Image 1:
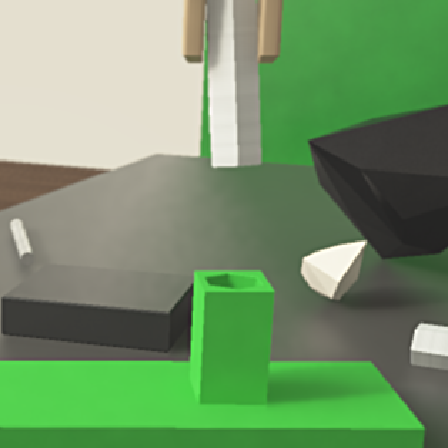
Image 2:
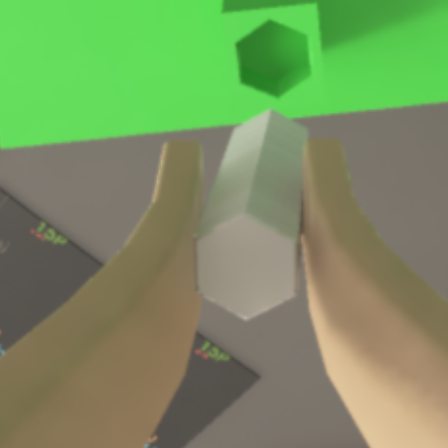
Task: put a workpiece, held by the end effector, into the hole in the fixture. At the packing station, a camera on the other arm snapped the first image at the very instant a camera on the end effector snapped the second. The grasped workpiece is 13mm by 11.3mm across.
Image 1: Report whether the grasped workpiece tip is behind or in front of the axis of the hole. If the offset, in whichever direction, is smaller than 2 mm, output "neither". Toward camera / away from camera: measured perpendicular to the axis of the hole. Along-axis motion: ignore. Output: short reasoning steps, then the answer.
Image 1: tip at [236, 165], hole at [233, 280]
Image 2: tip at [271, 148], hole at [274, 59]
Let g be the gap along the axis, d the offset away from image 1's camera, and s the offset to the right in image 1
s ≈ -0.9 mm
In image 1 it looks 27.8 mm out along the axis: 0.96 g + 0.27 d = 27.8
In image 2 it looks 13.6 mm out along the axis: 0.31 g - 0.94 d + 0.14 s = 13.6
Solving: g = 30.3 mm, d = -4.6 mm
So: in front
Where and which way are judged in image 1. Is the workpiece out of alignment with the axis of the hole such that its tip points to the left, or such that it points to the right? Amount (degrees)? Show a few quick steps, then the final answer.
Tip at [236, 165]
30 mm back along its center line: [231, 38]
If it were straight, that would be at [243, 37]
The difference has a component of 11.9 px to the left
At about 4.34 px/mm, that's 11.9 / 4.34 = 2.7 mm
Its tail end leans asin(2.7 / 30) = 5° that way, so its tip points to the right
So: right, 5 degrees
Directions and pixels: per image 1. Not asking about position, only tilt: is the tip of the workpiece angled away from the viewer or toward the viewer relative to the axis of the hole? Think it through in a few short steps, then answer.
If it were straight, the workpiece would be seen about 80° from end-on
It's seen about 87° from end-on
Its tail end leans 87 - 80 = 7° away from the viewer, so its tip points toward the viewer
So: toward
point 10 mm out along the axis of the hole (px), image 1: [235, 242]
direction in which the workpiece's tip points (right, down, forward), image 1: [0.08, 0.97, 0.21]
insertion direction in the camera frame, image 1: [0.01, 0.94, 0.33]
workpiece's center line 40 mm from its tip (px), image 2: [250, 247]
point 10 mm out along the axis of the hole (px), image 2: [276, 77]
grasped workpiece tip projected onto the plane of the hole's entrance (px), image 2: [267, 83]
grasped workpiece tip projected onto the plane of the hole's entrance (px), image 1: [229, 285]
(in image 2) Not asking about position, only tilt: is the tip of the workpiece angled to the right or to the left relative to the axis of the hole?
right
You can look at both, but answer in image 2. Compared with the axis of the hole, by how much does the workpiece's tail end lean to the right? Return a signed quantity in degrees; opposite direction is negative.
-4
